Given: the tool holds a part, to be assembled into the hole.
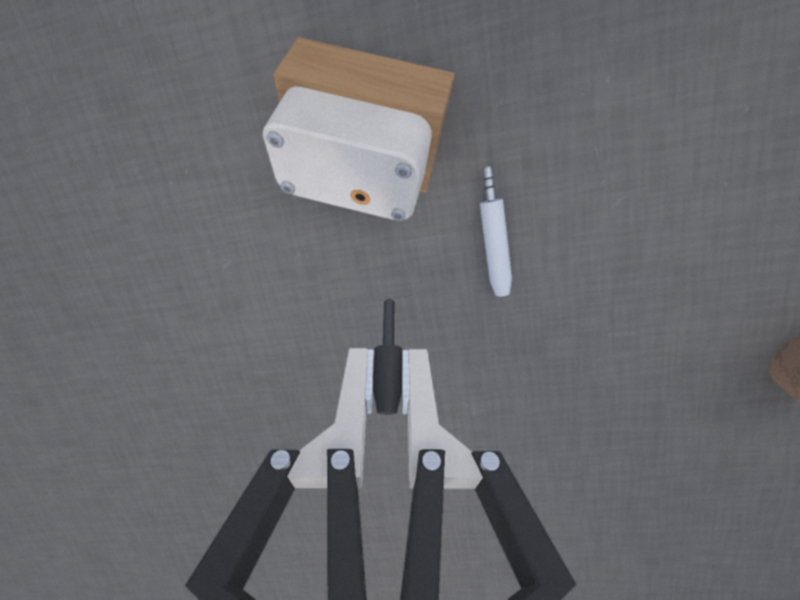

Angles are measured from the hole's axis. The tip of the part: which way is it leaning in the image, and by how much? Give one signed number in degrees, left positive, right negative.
13.5°
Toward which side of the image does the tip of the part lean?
Left
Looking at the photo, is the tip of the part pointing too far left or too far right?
It's pointing too far left.
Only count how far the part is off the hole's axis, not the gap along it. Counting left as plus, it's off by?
-22.3 mm
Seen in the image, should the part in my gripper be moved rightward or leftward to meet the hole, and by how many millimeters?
Leftward, 22.3 mm
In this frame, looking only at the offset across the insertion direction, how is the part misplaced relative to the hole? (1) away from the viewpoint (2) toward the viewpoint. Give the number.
1
